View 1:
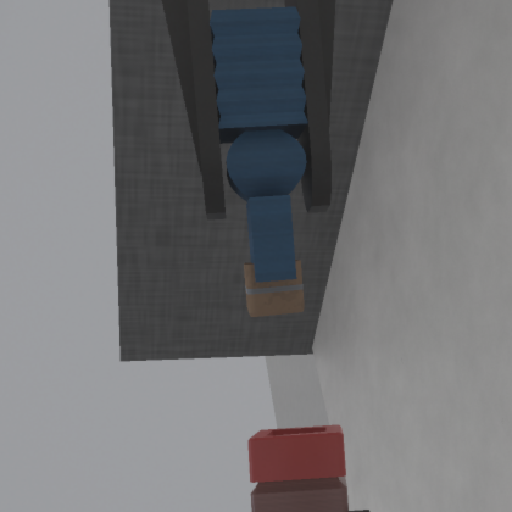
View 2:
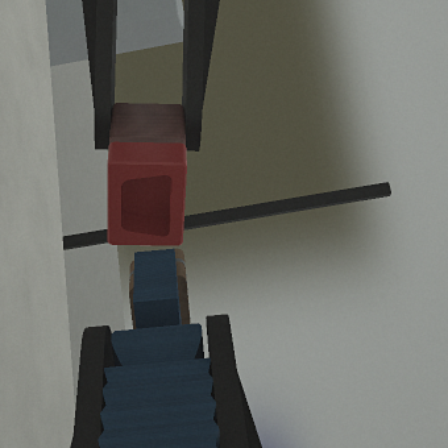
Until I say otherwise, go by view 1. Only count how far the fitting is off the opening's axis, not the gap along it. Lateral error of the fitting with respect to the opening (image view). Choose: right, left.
Left
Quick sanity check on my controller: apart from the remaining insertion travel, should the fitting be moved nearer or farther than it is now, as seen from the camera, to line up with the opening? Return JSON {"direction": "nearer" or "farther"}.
{"direction": "nearer"}
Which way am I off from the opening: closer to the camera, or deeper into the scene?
Deeper into the scene.
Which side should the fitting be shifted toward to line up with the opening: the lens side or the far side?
the lens side
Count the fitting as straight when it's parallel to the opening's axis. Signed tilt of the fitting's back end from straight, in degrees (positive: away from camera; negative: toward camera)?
-10°
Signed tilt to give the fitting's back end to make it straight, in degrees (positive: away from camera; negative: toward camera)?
+10°
